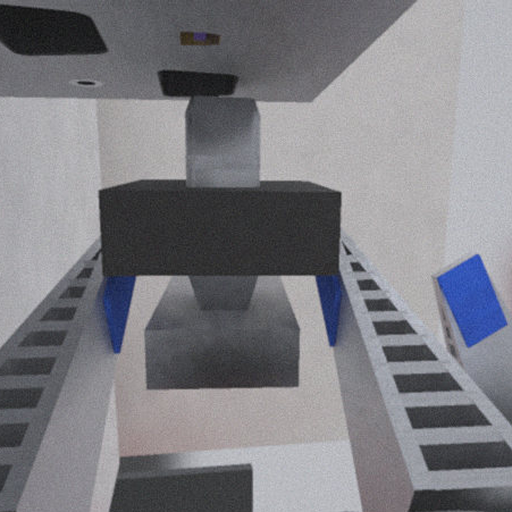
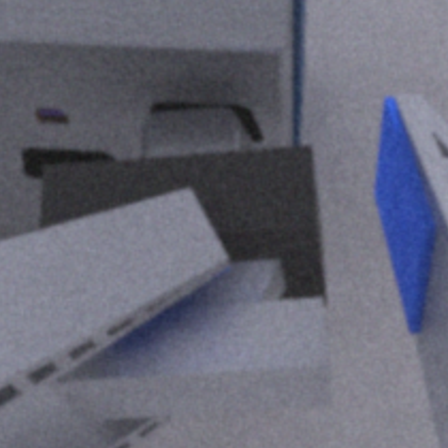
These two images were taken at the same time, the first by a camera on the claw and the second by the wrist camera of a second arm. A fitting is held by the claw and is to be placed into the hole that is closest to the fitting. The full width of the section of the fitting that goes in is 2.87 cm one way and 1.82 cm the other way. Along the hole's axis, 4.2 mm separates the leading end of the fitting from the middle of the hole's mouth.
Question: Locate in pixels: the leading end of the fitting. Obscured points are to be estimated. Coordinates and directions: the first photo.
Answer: (223, 101)
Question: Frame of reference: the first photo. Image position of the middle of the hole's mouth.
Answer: (198, 85)
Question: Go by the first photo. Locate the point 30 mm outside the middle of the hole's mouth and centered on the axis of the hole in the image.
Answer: (201, 202)
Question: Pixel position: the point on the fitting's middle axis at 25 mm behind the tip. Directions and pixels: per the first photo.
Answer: (224, 198)
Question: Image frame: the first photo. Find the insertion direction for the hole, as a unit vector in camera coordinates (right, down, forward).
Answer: [-0.01, -0.99, -0.10]
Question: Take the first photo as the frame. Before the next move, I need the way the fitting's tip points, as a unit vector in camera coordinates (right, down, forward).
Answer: [0.01, -0.98, -0.20]
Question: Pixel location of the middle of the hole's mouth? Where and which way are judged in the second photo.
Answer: (203, 122)
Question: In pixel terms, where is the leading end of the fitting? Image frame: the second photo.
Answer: (193, 125)
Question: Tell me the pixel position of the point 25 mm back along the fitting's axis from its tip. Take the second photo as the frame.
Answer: (195, 219)
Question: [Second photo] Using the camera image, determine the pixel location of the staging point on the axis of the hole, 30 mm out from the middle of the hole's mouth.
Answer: (192, 233)
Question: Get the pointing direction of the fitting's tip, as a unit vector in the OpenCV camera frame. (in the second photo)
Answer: [-0.04, -0.91, 0.42]
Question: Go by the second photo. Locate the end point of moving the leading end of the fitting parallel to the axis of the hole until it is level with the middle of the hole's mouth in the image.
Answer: (195, 109)
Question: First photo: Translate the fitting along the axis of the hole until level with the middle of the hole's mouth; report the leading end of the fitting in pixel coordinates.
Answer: (223, 84)
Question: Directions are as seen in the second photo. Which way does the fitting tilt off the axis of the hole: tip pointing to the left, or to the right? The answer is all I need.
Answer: Left
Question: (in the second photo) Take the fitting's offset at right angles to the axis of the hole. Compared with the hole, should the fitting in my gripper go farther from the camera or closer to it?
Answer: It should go farther from the camera.
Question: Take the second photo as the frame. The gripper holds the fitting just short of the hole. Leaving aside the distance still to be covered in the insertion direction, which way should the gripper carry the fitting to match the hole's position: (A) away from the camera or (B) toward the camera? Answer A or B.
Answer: A
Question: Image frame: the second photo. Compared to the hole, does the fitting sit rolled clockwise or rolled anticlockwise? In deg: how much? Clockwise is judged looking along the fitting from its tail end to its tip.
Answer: 4° anticlockwise
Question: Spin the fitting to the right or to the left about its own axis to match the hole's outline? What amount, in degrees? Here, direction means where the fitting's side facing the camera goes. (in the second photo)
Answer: 4° right
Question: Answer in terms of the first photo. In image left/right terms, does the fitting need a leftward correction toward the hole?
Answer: Yes
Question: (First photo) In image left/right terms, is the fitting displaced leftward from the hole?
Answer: No
